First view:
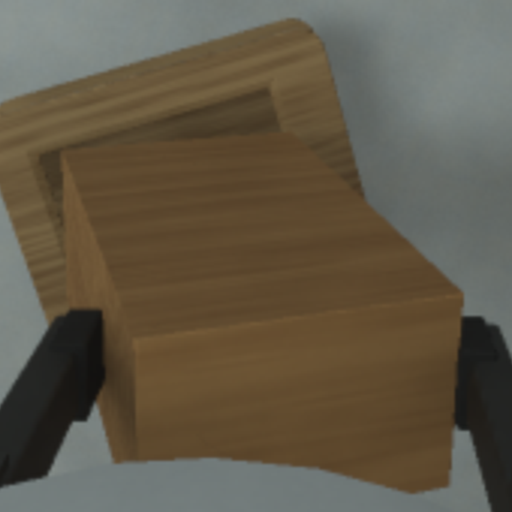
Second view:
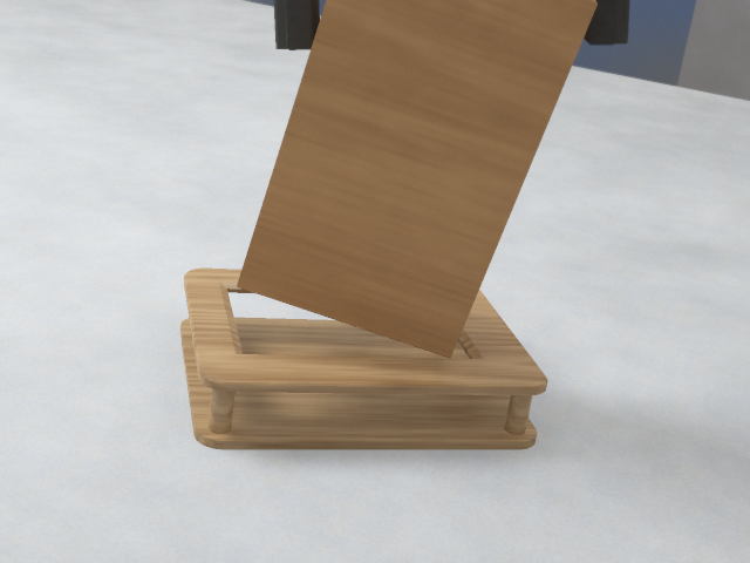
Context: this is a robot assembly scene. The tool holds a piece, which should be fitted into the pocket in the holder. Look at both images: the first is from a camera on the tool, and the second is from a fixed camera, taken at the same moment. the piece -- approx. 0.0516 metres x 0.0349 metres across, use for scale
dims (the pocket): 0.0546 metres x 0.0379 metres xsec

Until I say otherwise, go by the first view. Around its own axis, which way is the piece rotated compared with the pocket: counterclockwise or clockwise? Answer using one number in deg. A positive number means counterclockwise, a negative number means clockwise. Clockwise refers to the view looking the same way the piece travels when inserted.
-15.9

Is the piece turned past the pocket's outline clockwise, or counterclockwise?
clockwise

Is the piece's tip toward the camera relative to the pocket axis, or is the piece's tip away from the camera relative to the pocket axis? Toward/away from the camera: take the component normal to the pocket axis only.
away

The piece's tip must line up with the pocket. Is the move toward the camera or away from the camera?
toward

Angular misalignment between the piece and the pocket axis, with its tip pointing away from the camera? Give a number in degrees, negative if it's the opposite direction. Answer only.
-3.3

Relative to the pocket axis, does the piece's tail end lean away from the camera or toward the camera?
away

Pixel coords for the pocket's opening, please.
(178, 197)

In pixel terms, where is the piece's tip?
(180, 213)

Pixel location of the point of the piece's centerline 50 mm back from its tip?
(241, 314)

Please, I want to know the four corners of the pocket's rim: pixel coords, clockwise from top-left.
(37, 156), (269, 88), (311, 237), (89, 304)

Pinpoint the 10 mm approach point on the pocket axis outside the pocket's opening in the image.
(179, 212)

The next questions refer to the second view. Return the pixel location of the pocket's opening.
(345, 318)

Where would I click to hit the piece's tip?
(350, 292)

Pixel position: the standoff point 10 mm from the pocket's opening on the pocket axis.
(350, 281)

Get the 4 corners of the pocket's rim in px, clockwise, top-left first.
(227, 284), (432, 292), (473, 355), (243, 350)

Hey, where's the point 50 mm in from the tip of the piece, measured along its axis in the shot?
(419, 101)

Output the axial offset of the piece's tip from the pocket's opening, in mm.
7.7 mm

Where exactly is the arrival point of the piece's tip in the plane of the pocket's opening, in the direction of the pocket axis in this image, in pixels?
(347, 320)

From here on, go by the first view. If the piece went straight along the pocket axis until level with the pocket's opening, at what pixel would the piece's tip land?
(180, 202)
